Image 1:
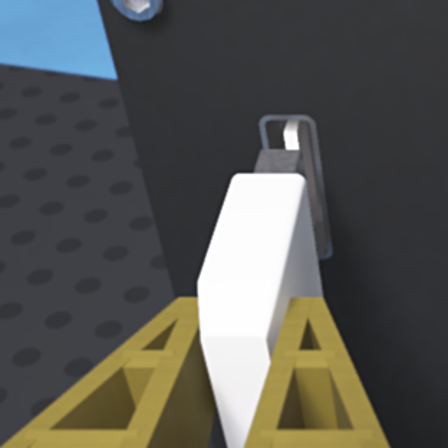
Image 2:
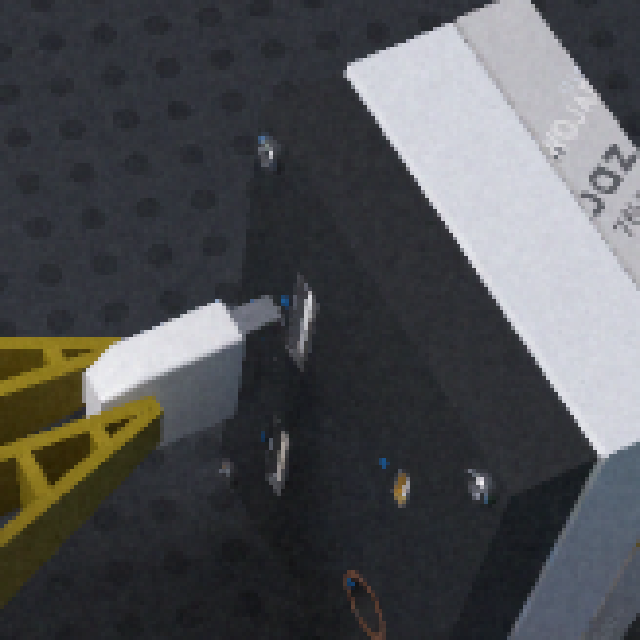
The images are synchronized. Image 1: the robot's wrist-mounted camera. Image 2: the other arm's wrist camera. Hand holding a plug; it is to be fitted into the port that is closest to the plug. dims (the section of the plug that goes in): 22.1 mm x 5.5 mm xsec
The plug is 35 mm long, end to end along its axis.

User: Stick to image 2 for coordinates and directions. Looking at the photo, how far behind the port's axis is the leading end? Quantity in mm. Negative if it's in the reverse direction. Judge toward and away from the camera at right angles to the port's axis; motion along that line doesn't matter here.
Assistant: +0.1
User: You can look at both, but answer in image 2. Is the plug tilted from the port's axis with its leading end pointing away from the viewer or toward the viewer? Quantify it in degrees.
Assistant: 0°
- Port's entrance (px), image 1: [297, 190]
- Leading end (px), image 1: [292, 217]
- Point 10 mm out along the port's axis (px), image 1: [286, 233]
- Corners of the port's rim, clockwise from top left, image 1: [264, 120], [309, 120], [328, 254], [286, 254]
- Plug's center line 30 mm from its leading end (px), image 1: [254, 370]
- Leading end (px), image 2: [270, 340]
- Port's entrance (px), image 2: [301, 326]
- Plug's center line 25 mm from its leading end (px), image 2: [143, 395]
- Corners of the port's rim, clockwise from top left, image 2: [299, 275], [316, 302], [303, 374], [287, 349]
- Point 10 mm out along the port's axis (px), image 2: [251, 348]
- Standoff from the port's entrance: 6.1 mm
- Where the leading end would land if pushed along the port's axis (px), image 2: [301, 327]
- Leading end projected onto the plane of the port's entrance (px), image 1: [298, 191]
